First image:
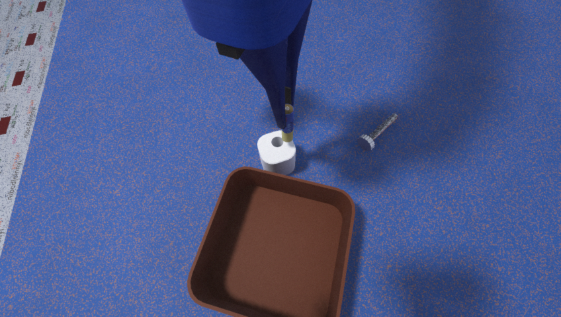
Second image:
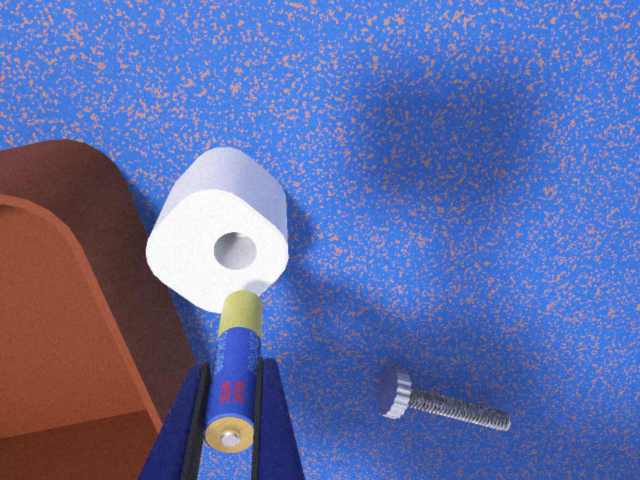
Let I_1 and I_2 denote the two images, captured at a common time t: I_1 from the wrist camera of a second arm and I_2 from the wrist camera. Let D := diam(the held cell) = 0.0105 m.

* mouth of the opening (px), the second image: (235, 251)
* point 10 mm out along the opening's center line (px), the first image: (276, 136)
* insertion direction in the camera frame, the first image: [0.01, 0.43, 0.90]
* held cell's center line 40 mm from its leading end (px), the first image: (287, 112)
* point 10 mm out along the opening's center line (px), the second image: (232, 269)
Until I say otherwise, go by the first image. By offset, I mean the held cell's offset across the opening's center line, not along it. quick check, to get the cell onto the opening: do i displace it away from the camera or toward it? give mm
away from the camera, 2.9 mm
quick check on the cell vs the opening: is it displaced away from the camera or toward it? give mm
toward the camera, 2.9 mm
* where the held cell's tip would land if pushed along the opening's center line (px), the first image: (287, 143)
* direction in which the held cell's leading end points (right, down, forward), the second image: [-0.07, -0.45, 0.89]
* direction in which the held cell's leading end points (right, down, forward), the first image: [0.01, 0.43, 0.90]
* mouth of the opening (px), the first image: (277, 141)
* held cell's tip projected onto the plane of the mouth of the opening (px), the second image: (245, 282)
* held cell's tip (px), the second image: (242, 306)
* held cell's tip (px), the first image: (287, 137)
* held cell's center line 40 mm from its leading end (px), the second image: (231, 419)
